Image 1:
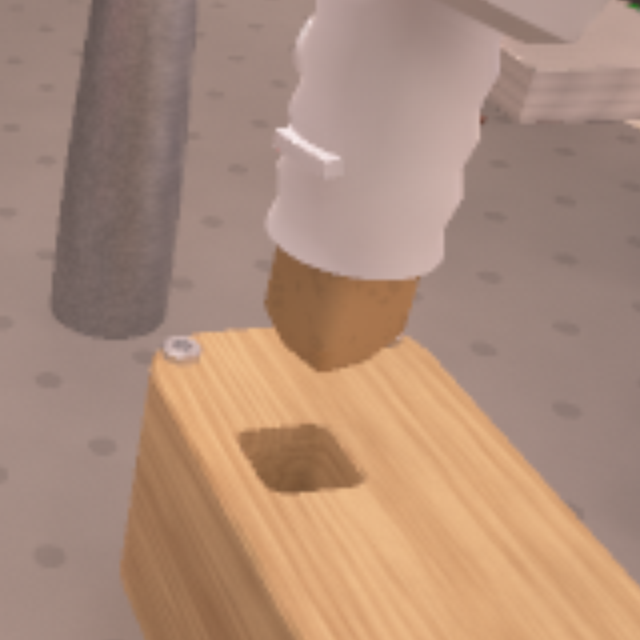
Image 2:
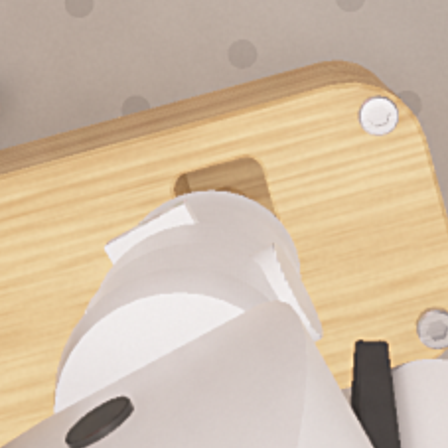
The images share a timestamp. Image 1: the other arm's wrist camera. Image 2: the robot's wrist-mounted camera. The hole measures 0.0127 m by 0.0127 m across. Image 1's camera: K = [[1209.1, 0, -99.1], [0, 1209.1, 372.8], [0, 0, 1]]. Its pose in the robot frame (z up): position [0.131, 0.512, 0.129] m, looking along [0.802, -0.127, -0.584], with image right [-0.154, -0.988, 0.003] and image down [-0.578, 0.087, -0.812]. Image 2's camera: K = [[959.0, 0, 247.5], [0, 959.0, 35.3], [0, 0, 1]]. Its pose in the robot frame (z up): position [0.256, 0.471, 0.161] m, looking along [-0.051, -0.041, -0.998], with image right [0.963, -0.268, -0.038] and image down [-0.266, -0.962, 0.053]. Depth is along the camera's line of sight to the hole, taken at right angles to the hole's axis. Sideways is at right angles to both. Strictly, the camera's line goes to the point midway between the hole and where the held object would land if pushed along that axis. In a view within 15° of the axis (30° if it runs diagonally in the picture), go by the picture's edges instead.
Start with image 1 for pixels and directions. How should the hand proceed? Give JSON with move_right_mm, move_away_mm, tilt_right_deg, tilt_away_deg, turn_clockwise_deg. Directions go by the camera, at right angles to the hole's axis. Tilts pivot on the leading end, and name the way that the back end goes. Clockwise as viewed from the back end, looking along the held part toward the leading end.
{"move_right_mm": 0.1, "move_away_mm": 0.1, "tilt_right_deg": 0, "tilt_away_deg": 0, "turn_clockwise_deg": 14}
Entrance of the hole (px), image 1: (298, 454)
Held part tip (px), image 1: (324, 350)
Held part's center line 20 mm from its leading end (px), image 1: (362, 197)
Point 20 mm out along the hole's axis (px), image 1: (332, 322)
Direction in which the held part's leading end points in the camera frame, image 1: [0.00, 0.81, 0.58]
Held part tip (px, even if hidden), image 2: (217, 240)
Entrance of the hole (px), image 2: (226, 210)
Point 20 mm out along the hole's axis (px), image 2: (215, 250)
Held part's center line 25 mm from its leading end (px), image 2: (200, 311)
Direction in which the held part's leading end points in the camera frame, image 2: [0.03, -0.05, 1.00]
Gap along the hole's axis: 16.1 mm
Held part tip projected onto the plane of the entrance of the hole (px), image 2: (226, 209)
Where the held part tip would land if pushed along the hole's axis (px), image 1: (298, 455)
